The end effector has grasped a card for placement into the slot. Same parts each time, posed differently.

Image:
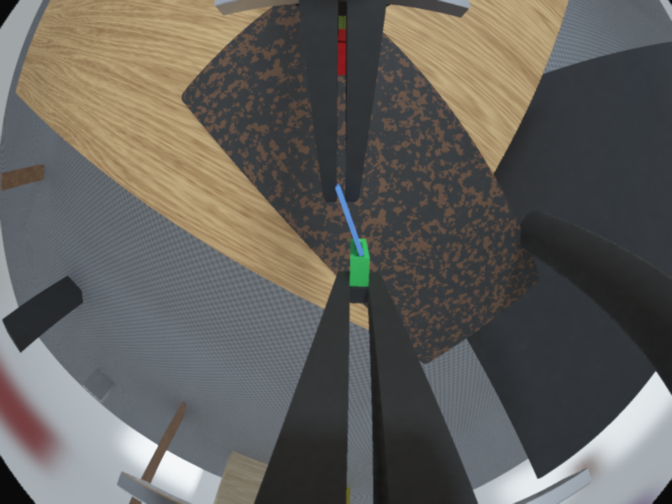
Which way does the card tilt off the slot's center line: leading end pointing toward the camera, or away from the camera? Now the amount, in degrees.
2° away
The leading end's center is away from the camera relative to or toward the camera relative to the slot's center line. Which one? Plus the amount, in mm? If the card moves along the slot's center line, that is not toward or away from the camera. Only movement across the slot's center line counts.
2.1 mm toward
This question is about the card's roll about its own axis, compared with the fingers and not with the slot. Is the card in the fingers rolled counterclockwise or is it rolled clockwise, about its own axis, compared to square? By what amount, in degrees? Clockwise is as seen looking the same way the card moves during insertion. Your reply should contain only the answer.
1° counterclockwise
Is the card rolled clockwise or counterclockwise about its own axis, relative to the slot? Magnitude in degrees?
4° counterclockwise
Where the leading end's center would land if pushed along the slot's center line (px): (359, 248)
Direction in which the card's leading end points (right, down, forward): [0.33, 0.90, 0.28]

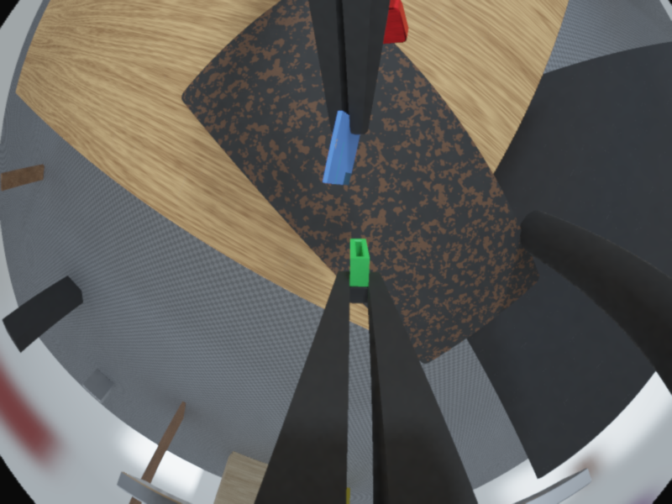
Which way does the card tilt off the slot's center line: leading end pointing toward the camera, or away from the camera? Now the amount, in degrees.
1° toward
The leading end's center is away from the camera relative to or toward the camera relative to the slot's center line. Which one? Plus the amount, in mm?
0.8 mm toward
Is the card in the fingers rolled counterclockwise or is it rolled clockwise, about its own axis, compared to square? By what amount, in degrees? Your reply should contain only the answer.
1° counterclockwise
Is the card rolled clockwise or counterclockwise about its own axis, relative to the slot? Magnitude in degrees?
23° clockwise
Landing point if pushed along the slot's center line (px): (336, 247)
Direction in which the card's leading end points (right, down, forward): [-0.21, 0.94, 0.27]

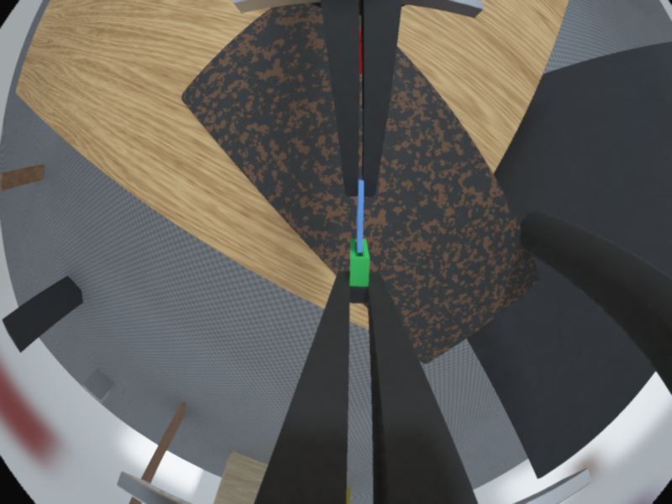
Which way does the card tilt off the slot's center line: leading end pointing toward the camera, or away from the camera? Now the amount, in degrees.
0°
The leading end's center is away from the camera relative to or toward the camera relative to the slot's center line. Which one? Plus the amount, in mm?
0.0 mm
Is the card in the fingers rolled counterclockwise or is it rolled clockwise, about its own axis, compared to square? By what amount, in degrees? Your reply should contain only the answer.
0°
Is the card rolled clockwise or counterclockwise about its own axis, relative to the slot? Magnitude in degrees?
0°
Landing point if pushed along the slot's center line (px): (358, 247)
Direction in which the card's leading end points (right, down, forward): [-0.01, 0.96, 0.29]

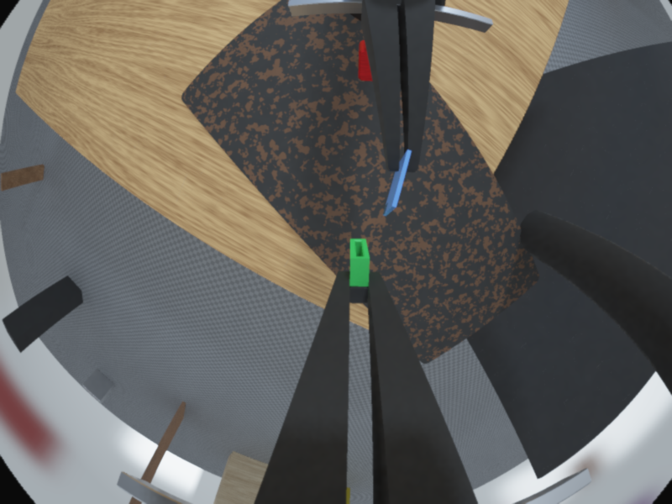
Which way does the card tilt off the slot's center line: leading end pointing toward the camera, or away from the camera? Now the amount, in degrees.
24° toward
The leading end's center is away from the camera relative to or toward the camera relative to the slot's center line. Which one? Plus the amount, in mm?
11.6 mm away
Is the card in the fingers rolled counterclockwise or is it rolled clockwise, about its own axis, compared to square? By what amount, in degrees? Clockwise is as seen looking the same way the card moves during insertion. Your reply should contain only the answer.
3° counterclockwise
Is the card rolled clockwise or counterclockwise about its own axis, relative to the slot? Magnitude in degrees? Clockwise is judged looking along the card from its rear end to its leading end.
0°
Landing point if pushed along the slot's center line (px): (387, 242)
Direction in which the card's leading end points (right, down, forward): [-0.30, 0.95, -0.08]

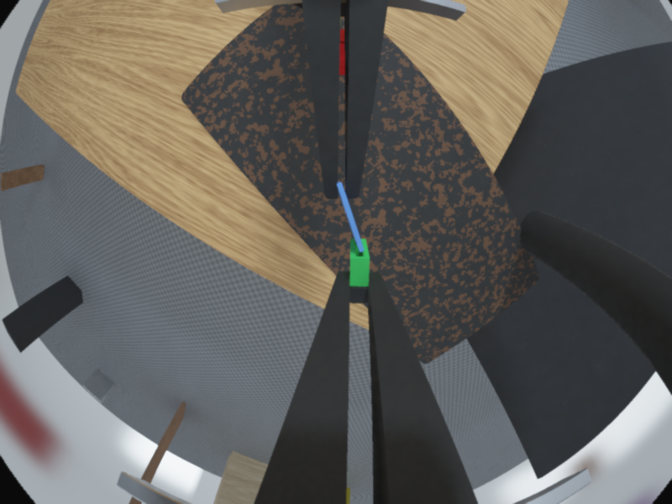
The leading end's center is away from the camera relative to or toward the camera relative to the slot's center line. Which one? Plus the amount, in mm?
0.2 mm away
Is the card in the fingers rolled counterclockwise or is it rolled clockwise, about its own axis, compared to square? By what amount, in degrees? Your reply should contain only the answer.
0°
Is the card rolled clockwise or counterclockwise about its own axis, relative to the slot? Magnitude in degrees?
5° counterclockwise
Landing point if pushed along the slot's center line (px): (358, 247)
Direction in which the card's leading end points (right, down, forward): [0.32, 0.91, 0.27]
